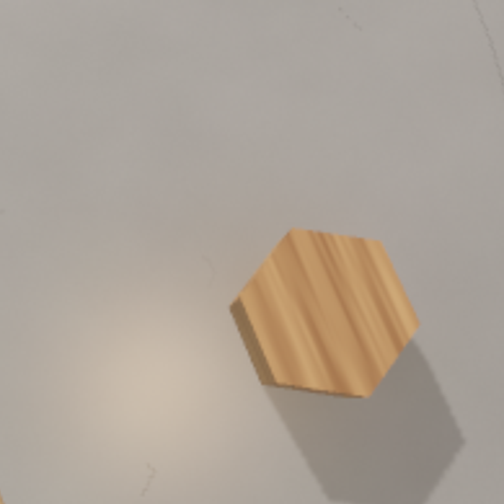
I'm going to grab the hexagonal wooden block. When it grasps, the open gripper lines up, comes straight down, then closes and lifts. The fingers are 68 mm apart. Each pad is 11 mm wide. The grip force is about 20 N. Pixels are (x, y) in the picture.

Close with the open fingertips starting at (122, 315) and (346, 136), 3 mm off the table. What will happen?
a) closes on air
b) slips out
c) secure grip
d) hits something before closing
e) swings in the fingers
a
